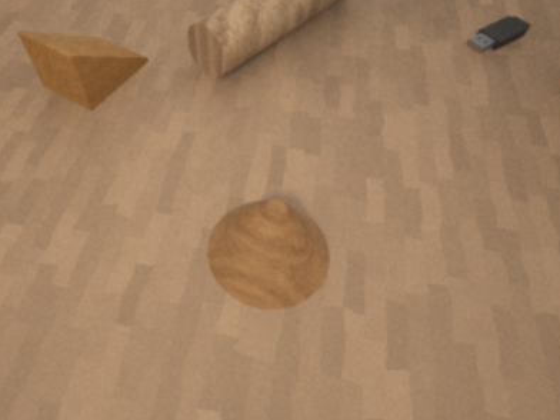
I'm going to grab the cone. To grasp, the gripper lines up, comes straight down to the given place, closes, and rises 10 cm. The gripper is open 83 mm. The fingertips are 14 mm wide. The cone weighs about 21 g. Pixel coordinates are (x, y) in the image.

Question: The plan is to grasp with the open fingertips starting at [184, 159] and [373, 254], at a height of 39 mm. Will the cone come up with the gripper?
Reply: No.
